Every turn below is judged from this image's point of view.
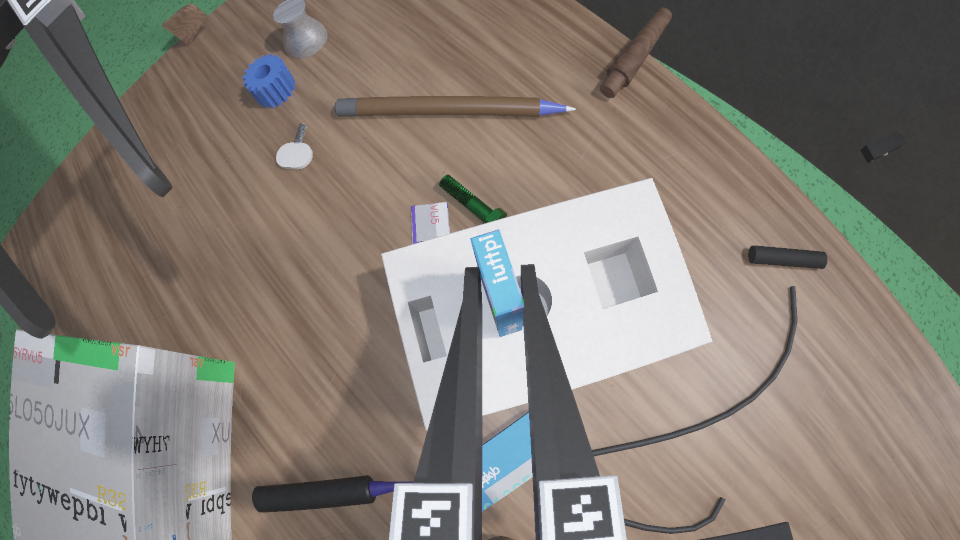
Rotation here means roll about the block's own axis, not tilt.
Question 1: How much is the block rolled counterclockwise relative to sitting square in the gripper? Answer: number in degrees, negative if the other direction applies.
+15

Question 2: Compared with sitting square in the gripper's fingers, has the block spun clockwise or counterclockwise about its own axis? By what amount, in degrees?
counterclockwise, 15°
